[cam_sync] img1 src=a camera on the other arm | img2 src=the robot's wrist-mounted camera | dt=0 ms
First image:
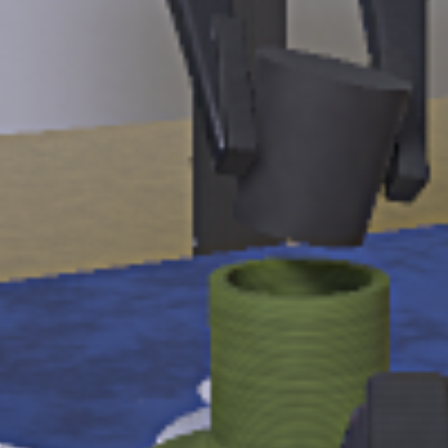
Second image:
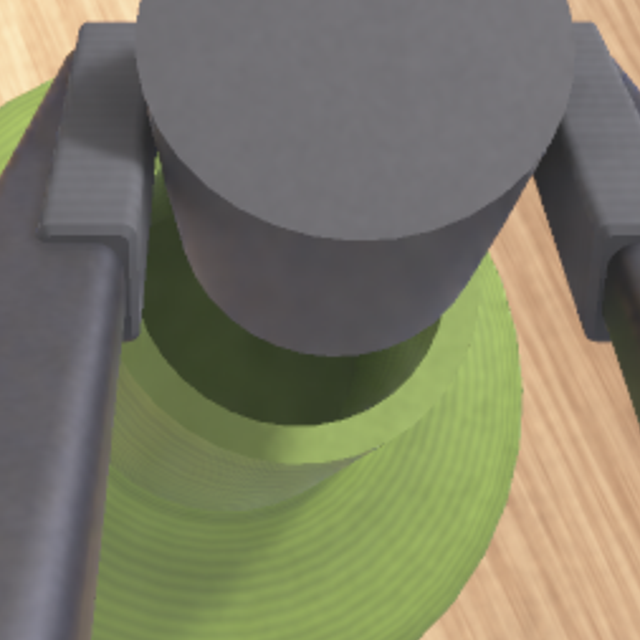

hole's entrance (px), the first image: (299, 277)
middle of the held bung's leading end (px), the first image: (298, 227)
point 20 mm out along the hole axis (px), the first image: (300, 169)
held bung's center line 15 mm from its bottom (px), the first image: (316, 147)
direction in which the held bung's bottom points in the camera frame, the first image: [-0.23, 0.92, 0.33]
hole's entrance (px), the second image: (291, 263)
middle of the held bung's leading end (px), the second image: (331, 208)
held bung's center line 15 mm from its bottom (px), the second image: (342, 128)
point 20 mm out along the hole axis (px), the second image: (353, 191)
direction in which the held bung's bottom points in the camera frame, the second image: [0.00, 0.44, 0.90]
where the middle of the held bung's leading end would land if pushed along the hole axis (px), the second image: (302, 242)
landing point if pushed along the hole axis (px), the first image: (297, 280)

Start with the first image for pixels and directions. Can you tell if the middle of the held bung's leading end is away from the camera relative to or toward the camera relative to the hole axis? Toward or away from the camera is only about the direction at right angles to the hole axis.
toward

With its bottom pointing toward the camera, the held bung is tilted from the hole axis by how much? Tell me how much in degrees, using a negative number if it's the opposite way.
-1

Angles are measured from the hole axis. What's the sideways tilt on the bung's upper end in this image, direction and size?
Right, 12°

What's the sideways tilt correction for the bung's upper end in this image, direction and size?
Left, 12°
